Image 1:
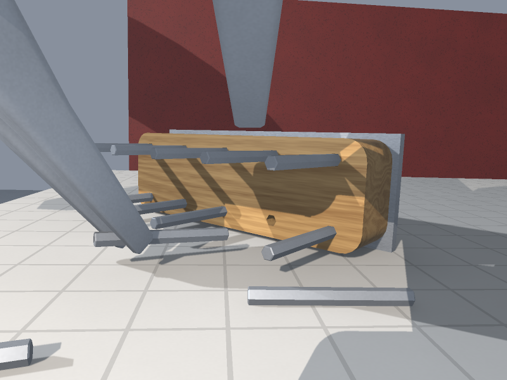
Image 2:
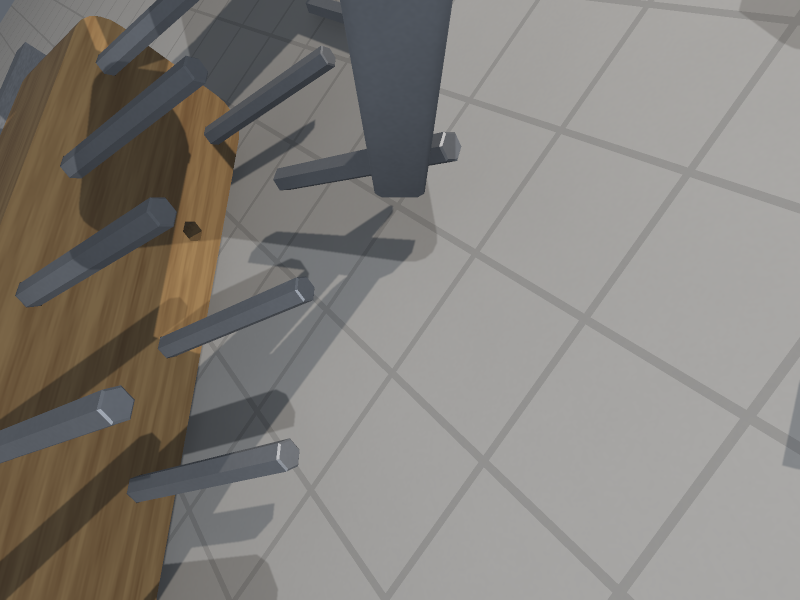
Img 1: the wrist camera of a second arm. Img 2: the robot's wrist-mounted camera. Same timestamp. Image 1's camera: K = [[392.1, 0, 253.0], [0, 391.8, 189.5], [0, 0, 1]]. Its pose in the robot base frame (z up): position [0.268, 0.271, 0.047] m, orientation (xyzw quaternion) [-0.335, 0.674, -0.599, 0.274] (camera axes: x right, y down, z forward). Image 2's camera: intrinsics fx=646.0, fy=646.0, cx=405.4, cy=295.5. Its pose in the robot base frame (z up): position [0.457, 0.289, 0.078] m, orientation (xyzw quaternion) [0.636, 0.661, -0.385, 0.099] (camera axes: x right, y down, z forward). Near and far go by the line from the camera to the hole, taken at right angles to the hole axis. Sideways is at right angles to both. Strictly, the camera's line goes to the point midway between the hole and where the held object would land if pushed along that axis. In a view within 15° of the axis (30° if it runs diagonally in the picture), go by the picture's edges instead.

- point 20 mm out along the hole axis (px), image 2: (247, 199)
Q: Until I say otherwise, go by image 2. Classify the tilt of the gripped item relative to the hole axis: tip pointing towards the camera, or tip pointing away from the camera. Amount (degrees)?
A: 19° away
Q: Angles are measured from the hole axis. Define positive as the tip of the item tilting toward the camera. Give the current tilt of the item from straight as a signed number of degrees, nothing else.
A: -19
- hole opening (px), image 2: (192, 231)
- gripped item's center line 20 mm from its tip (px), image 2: (341, 167)
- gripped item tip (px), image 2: (282, 179)
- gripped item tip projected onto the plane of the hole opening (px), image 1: (272, 222)
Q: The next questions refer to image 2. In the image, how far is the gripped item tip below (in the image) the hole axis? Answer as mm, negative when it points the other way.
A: 0.0
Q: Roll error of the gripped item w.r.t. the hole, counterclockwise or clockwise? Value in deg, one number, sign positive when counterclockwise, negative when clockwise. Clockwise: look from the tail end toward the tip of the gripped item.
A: +1
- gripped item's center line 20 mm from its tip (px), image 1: (176, 235)
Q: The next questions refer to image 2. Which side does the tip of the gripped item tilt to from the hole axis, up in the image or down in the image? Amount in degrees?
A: 10° up
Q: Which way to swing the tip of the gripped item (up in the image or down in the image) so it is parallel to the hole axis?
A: down
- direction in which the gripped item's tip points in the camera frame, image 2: [-0.69, -0.02, 0.72]
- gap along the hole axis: 30.3 mm
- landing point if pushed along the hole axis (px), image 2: (196, 229)
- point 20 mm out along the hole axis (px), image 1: (241, 227)
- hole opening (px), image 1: (271, 220)
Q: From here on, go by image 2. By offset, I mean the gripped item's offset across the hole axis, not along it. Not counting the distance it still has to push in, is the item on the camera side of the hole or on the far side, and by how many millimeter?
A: On the far side, 1.3 mm.
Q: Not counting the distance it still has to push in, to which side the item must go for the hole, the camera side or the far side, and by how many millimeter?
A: To the camera side, 1.3 mm.
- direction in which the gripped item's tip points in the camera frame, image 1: [0.87, 0.02, 0.50]
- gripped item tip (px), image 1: (226, 233)
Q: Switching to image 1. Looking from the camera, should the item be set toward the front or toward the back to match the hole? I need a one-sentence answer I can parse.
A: It should be set toward the back.
